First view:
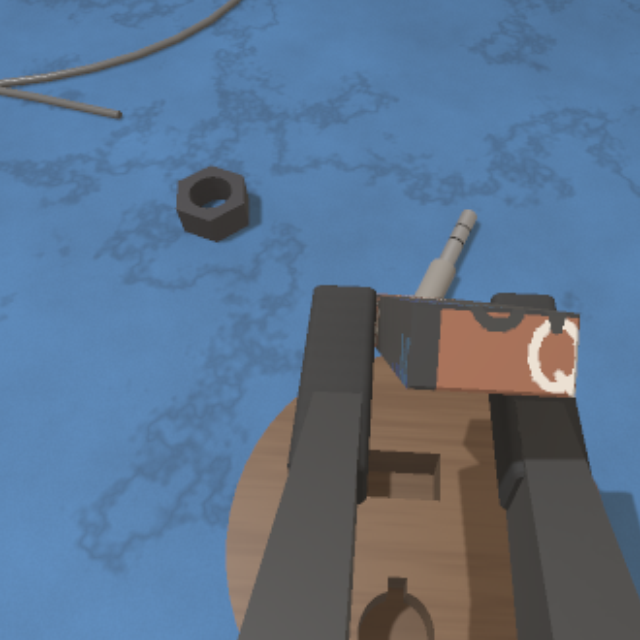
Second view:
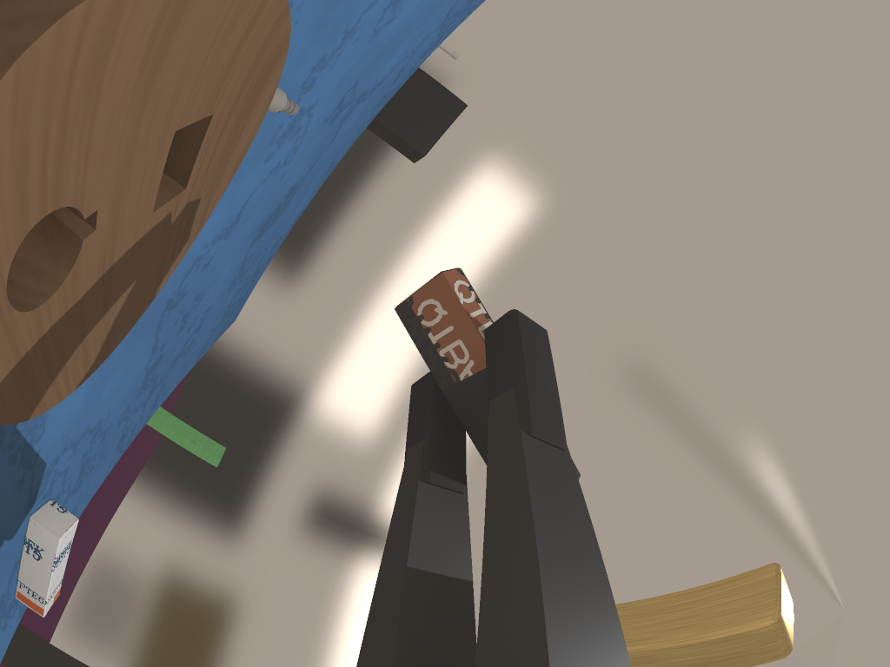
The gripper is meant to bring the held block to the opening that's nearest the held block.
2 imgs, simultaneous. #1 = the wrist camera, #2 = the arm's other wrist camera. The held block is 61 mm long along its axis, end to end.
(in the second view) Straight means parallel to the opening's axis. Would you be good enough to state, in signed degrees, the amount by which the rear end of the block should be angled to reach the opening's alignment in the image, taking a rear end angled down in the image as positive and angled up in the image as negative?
-24.1°
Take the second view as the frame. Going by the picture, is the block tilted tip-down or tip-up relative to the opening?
tip-up
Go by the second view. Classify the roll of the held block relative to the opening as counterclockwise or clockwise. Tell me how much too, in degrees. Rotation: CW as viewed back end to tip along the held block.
counterclockwise, 1.0 degrees
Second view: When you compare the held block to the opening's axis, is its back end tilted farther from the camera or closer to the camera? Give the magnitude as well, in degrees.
closer, 24.7 degrees
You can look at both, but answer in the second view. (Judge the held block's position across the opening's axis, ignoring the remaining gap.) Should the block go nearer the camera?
Yes
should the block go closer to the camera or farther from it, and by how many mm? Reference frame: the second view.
closer to the camera, 9.4 mm
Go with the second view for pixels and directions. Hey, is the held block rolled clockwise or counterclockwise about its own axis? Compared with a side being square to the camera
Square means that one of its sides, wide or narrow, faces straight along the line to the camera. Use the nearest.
counterclockwise
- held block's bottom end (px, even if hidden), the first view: (411, 317)
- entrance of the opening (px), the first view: (401, 474)
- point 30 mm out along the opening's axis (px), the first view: (407, 437)
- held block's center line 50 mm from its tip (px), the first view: (470, 340)
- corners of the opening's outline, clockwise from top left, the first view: (364, 449), (440, 453), (440, 500), (360, 496)
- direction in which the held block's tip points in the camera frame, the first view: [-0.10, 0.02, 0.99]
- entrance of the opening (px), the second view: (180, 163)
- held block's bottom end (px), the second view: (426, 287)
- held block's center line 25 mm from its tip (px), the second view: (478, 375)
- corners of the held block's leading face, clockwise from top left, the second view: (395, 306), (441, 271), (457, 267), (413, 300)
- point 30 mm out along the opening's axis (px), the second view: (287, 237)
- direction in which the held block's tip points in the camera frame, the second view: [-0.51, -0.86, 0.06]
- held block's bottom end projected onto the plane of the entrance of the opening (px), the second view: (216, 139)
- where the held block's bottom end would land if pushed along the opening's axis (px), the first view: (397, 429)
